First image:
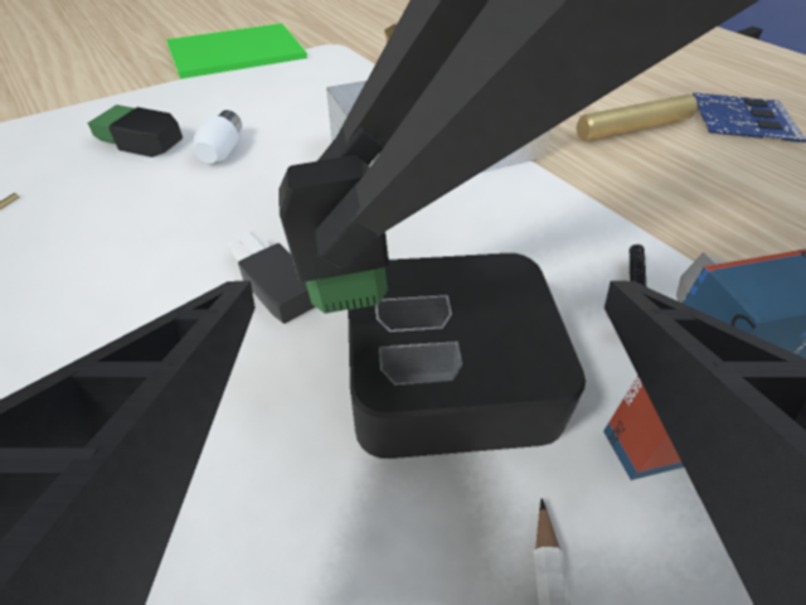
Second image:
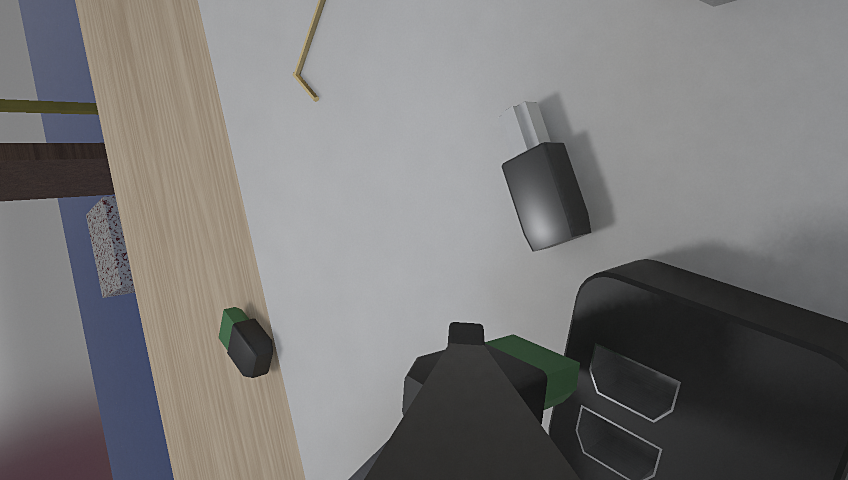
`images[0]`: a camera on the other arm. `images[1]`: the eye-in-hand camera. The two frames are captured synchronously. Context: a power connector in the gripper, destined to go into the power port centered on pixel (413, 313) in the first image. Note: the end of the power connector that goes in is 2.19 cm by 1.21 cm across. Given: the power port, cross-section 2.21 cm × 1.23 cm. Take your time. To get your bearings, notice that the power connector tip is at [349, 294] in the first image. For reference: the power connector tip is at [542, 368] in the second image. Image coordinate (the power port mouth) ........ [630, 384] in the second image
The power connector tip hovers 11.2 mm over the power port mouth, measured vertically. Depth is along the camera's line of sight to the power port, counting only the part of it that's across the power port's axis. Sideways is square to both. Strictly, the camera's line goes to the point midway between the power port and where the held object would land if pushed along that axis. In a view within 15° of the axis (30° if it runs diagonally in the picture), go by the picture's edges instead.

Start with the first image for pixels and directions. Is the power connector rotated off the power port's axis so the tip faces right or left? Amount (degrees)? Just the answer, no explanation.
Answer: right, 4°
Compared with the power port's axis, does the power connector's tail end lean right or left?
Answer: left
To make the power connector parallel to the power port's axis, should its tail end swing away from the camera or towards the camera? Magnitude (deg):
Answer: towards, 1°
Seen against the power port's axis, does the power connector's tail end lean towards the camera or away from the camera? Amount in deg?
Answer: away, 1°
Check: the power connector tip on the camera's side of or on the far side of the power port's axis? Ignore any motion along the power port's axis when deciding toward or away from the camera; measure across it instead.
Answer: camera's side
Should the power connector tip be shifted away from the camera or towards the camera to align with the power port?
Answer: away
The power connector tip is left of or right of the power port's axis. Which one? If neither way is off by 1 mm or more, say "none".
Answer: left
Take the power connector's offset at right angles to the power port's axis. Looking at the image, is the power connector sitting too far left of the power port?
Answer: Yes
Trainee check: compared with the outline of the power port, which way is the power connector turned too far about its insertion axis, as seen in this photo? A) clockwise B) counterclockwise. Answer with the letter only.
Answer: B
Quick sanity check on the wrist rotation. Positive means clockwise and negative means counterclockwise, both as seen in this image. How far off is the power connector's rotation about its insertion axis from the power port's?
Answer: -5°
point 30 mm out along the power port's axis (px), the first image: [416, 237]
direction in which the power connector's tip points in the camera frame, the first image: [0.07, 0.69, 0.72]
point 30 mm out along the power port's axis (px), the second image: [566, 425]
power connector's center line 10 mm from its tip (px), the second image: [518, 377]
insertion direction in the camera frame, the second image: [0.70, -0.12, 0.70]
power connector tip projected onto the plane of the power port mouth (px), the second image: [565, 357]
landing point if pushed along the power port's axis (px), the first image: [352, 320]
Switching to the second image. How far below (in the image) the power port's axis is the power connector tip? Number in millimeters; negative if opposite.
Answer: -14
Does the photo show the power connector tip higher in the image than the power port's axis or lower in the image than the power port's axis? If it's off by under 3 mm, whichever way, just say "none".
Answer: higher
